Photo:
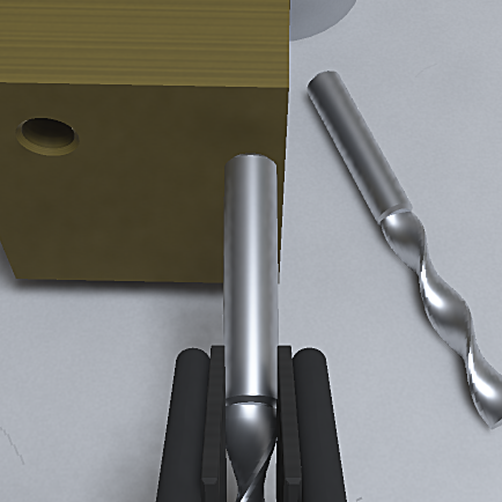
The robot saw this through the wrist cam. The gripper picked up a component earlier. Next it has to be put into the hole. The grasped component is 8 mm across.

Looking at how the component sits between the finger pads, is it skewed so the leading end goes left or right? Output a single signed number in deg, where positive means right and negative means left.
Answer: 0
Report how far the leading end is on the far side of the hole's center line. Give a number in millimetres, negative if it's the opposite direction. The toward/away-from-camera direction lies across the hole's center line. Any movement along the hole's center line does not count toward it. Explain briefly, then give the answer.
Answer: Leading end at x=250, y=163, hole at x=47, y=137
Gap along the axis ≈ 4.3 mm
Pushed straight in, it lands at x=251, y=140
Its miss has a component of 16.8 px to the near side
Scale that way ≈ 3.77 px/mm
Offset = 16.8 / 3.77 = 4.5 mm
Final answer: -4.5
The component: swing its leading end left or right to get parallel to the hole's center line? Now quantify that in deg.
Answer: Right, 2°
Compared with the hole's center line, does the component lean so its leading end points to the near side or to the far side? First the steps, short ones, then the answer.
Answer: Leading end at x=250, y=163
50 mm back along its center line: x=251, y=488
If it were straight, that would be at x=241, y=479
The difference has a component of 11.5 px to the far side
At about 2.44 px/mm, that's 11.5 / 2.44 = 4.7 mm
Its back end leans asin(4.7 / 50) = 5° that way, so its leading end points to the near side
Final answer: Near side
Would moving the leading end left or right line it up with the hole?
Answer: Left
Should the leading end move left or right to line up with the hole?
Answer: Left
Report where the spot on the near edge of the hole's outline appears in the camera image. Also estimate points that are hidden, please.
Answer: x=46, y=121
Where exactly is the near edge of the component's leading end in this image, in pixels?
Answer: x=253, y=153
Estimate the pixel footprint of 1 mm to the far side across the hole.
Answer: 3.8
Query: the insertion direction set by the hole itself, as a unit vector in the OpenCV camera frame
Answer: [0.02, -0.88, 0.48]
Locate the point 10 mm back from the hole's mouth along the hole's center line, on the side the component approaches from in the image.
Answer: x=39, y=190
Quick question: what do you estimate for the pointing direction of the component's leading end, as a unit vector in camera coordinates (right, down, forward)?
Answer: [0.00, -0.92, 0.39]
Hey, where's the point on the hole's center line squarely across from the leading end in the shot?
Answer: x=44, y=160
